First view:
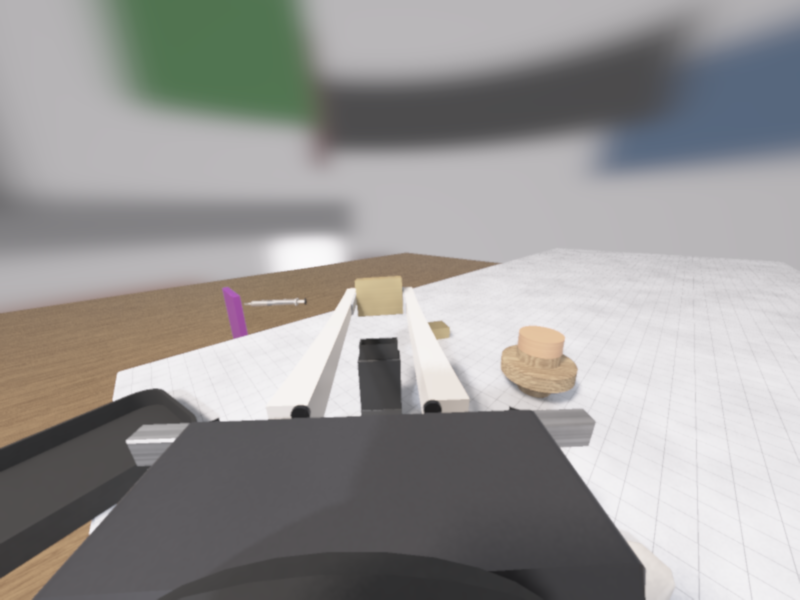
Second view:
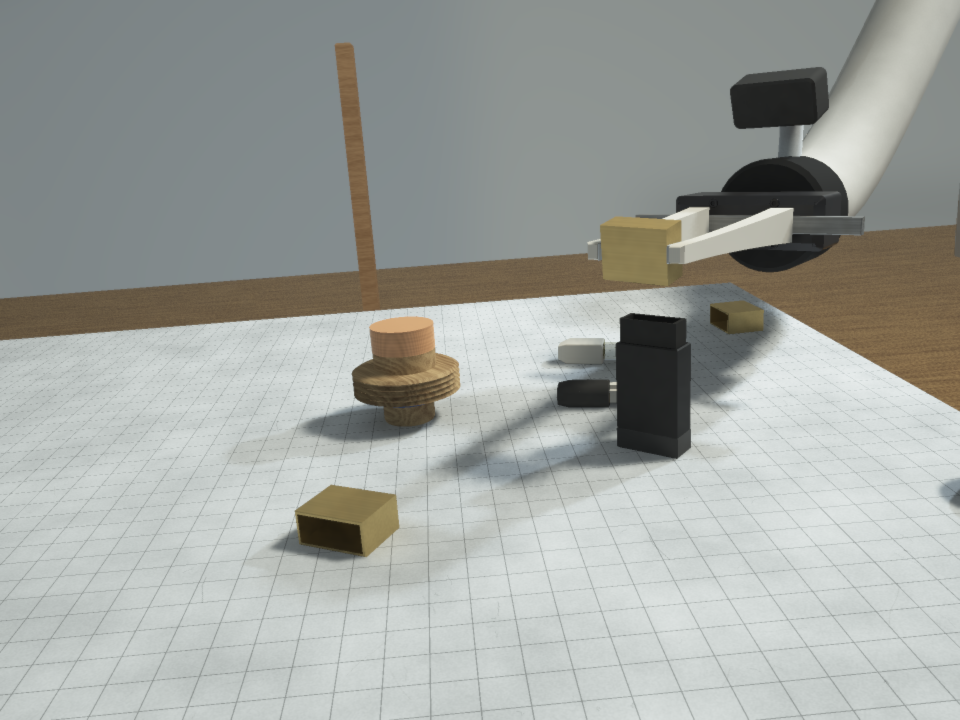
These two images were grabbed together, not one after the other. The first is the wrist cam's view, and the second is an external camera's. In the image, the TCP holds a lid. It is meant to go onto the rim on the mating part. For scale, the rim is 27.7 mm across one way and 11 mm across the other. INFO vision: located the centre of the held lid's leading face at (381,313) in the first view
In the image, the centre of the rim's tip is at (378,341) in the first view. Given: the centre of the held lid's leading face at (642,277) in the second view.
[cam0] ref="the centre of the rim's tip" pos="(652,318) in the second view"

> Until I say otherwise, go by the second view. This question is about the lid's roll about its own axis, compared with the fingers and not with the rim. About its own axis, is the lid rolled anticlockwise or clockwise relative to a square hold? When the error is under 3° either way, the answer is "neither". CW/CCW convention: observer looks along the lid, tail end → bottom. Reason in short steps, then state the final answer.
Across its bottom, its midline runs from (611,274) to (675,281)
Square in the fingers, that would run from (611,274) to (675,281)
So it's rolled about 0°
Answer: neither

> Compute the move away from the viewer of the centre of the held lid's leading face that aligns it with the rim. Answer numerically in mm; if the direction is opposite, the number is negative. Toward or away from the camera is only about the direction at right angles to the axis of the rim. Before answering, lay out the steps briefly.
The second view: bottom at (642,277), rim at (652,318)
The first view: bottom at (381,313), rim at (378,341)
Let g be the gap along the axis, d the offset away from the second view's camera, and s the offset to the right in the second view
s ≈ -4.3 mm
In the second view it looks 18.1 mm out along the axis: 0.97 g + 0.25 d = 18.1
In the first view it looks 19.4 mm out along the axis: 0.9 g - 0.41 d - 0.18 s = 19.4
Solving: g = 19.4 mm, d = -2.9 mm
Answer: 2.9

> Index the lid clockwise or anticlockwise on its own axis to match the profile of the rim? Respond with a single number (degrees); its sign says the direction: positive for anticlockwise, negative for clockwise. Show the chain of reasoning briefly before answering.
Across its bottom, its midline runs from (611,274) to (675,281)
Matched to the rim, that would run from (611,274) to (675,281)
So it's rolled about 0°
Answer: 0

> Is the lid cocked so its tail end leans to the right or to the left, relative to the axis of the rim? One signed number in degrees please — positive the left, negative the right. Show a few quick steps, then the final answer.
Bottom at (642,277)
20 mm back along its center line: (640,234)
If it were straight, that would be at (641,233)
The difference has a component of 1.3 px to the left
At about 2.33 px/mm, that's 1.3 / 2.33 = 0.6 mm
Its tail end leans asin(0.6 / 20) = 2° that way, so its bottom points to the right
Answer: 2

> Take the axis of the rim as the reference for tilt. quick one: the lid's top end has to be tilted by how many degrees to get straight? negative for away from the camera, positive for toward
-7°

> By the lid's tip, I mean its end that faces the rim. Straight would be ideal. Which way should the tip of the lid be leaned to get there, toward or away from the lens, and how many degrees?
Toward the lens, 7°
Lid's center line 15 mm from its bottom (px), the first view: (379,292)
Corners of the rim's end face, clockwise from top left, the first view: (360,338), (397,337), (398,343), (358,345)
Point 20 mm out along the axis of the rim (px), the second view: (652,274)
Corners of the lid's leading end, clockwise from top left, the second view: (603,279), (618,269), (682,275), (667,286)
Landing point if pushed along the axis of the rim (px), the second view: (642,320)
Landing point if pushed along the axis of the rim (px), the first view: (382,338)
